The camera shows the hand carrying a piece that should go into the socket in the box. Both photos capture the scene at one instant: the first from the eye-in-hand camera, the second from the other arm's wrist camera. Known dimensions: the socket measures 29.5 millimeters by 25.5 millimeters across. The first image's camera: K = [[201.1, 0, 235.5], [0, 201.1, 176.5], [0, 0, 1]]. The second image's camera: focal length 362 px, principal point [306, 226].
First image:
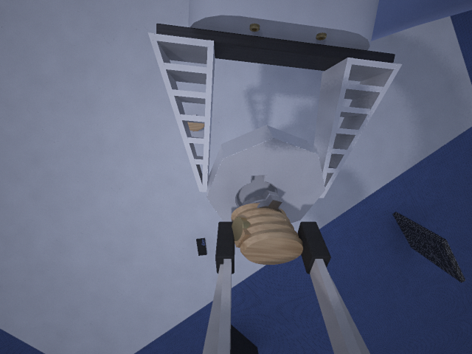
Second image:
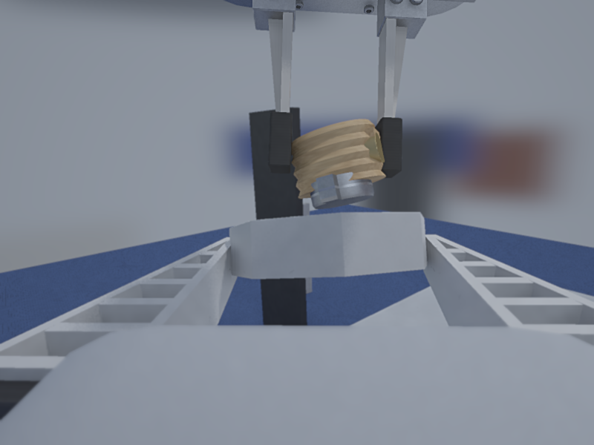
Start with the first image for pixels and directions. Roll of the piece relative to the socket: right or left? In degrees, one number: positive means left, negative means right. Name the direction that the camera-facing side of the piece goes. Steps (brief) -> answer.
Across its leading end, its midline runs from [246, 226] to [268, 193]
Matched to the socket, that would run from [255, 226] to [258, 193]
So it's rolled about 27° right
Final answer: -27

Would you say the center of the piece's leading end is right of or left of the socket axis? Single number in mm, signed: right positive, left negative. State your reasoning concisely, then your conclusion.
Leading end at [256, 210], socket at [257, 198]
Gap along the axis ≈ 8.2 mm
Pushed straight in, it lands at [254, 201]
Its miss has a component of 3.0 px left
Scale that way ≈ 1.6 px/mm
Offset = 3.0 / 1.6 = 1.9 mm
Final answer: -1.9

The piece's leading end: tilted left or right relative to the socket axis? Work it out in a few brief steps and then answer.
Leading end at [256, 210]
20 mm back along its center line: [268, 237]
If it were straight, that would be at [263, 238]
The difference has a component of 5.3 px right
At about 1.93 px/mm, that's 5.3 / 1.93 = 2.7 mm
Its rear end leans asin(2.7 / 20) = 8° that way, so its leading end points left
Final answer: left

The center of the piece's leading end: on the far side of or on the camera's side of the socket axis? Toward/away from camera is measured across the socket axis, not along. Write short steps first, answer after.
The first image: leading end at [256, 210], socket at [257, 198]
The second image: leading end at [343, 202], socket at [342, 222]
Let g be the gap along the axis, d the offset away from the first image's camera, and s the offset to the right in the first image
s ≈ -1.9 mm
In the first image it looks 7.1 mm out along the axis: 0.68 g + 0.73 d + 0.01 s = 7.1
In the second image it looks 8.0 mm out along the axis: 1.0 g - 0.06 d + 0.03 s = 8.0
Solving: g = 8.2 mm, d = 2.1 mm
Final answer: far side

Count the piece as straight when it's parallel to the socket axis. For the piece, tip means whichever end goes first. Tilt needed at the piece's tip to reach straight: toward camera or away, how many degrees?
Away, 2°

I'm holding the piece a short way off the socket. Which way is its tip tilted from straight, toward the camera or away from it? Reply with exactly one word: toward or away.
toward

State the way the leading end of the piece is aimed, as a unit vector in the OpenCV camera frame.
[-0.23, -0.57, 0.79]

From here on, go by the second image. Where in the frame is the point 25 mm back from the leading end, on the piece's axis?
[331, 142]

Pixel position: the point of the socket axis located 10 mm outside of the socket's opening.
[340, 197]

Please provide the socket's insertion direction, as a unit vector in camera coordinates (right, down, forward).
[0.05, 1.00, -0.06]

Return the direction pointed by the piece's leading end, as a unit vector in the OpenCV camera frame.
[0.20, 0.98, -0.07]

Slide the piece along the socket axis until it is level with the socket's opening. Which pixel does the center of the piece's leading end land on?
[344, 222]

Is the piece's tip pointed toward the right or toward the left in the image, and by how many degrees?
Toward the right, 8°

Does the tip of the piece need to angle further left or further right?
Further left

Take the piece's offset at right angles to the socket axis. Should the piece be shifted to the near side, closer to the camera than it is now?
Yes
